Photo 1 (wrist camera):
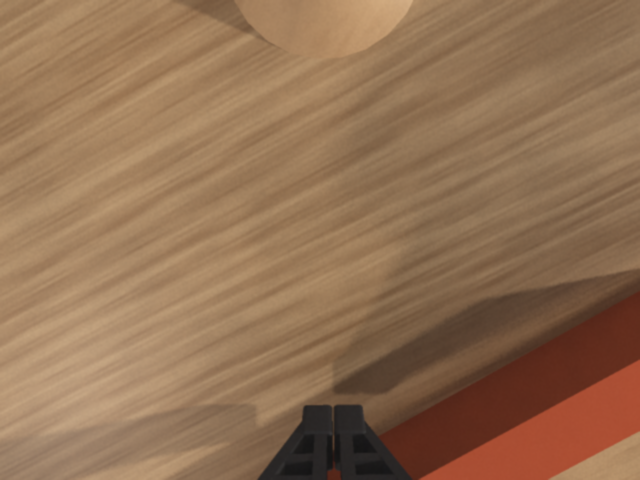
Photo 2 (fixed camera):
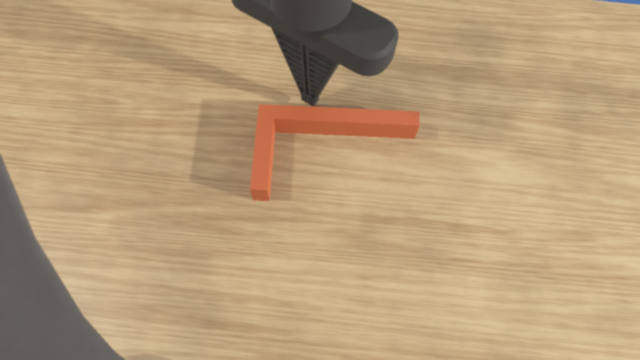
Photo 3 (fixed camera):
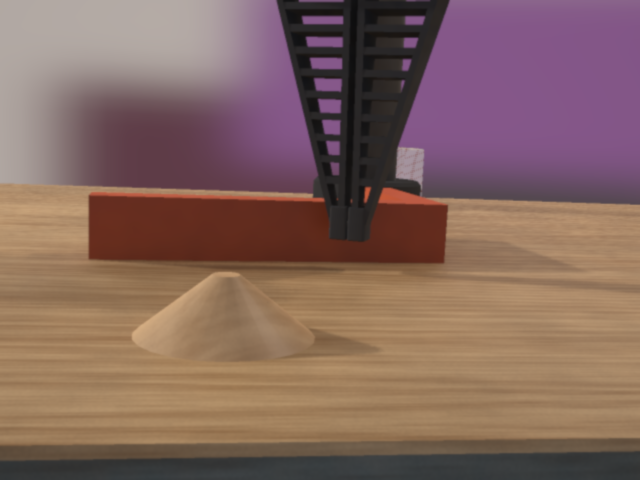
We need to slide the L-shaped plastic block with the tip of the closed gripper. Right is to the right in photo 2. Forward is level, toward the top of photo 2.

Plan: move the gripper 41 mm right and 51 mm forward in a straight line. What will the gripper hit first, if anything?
Nothing
